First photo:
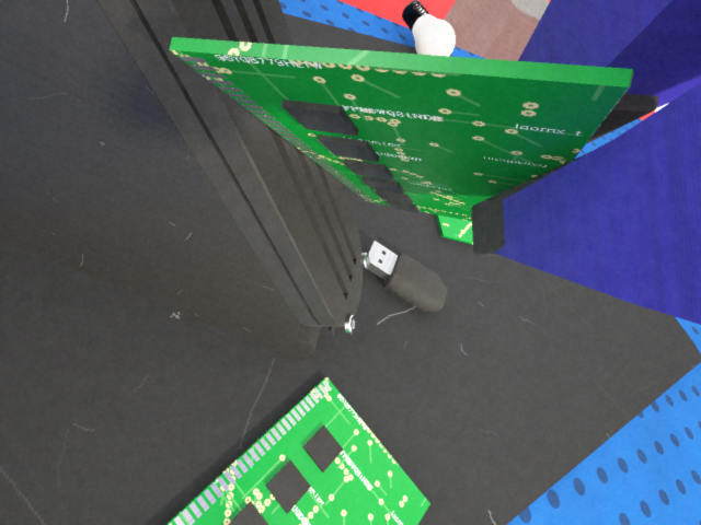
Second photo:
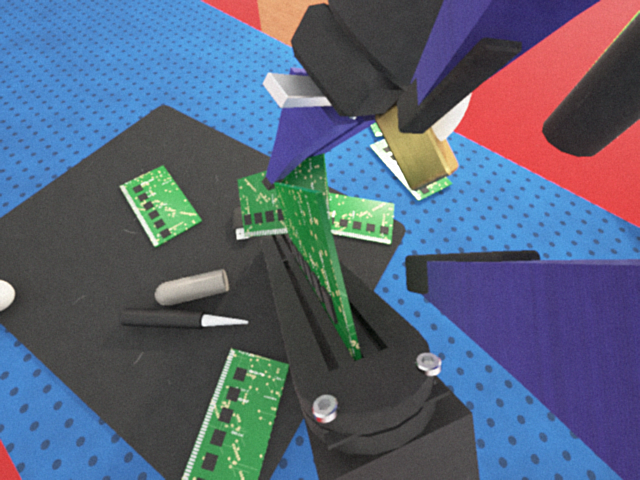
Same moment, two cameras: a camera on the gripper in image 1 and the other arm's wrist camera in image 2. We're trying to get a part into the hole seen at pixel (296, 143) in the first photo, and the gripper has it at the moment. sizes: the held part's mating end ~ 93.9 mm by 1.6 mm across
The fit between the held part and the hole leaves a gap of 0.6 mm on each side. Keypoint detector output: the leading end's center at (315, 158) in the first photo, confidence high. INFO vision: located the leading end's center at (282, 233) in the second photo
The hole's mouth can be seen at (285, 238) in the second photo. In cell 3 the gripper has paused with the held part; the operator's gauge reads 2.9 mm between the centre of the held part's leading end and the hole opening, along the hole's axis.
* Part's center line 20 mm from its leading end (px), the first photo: (398, 171)
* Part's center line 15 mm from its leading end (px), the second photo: (280, 214)
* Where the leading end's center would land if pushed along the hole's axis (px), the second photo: (283, 237)
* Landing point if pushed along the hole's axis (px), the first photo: (303, 159)

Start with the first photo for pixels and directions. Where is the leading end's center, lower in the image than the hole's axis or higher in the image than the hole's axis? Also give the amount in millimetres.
Lower, 3.8 mm

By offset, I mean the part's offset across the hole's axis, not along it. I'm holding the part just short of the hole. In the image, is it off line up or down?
down

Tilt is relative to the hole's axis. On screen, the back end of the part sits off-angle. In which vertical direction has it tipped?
Down

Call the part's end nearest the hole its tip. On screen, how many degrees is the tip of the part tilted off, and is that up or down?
14°, up

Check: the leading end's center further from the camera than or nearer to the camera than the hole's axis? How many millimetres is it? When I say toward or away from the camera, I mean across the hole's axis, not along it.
Further, 2.6 mm

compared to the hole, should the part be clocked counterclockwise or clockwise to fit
clockwise

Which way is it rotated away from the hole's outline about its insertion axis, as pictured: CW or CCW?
CCW

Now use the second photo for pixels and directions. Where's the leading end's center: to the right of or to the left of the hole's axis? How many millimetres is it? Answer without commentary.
Left, 0.7 mm

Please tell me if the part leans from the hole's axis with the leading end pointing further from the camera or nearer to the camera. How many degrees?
Nearer, 11 degrees
